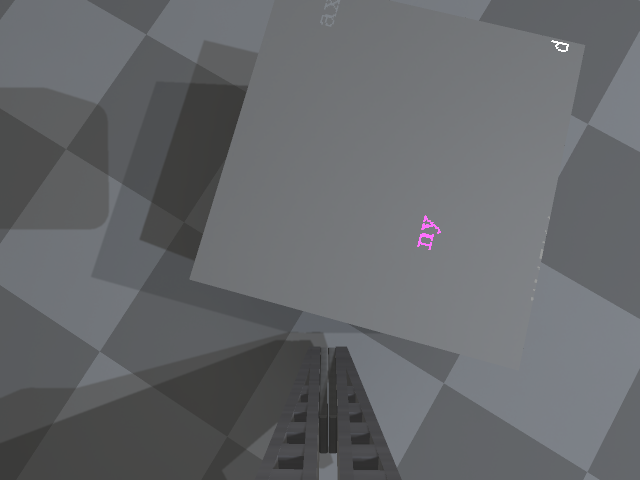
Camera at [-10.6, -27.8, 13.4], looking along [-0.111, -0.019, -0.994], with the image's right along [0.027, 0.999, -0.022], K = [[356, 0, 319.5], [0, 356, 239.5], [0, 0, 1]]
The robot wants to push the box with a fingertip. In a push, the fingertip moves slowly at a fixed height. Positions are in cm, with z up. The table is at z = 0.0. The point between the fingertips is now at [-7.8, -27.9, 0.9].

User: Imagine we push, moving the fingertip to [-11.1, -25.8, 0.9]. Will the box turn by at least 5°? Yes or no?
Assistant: Yes
